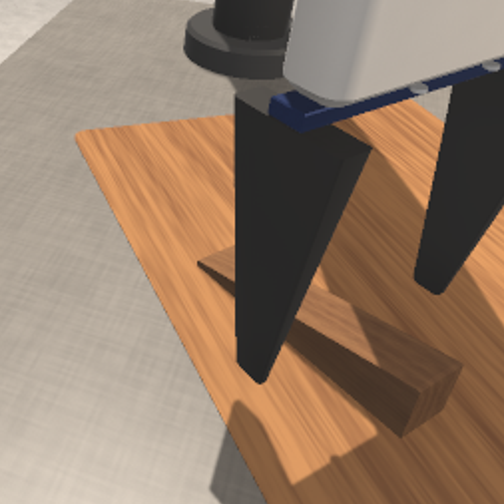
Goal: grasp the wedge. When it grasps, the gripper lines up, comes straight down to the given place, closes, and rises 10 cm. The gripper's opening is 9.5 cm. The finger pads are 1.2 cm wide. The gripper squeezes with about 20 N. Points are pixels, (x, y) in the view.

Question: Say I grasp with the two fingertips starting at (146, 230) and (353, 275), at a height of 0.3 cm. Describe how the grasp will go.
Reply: It slips out as the fingers close.
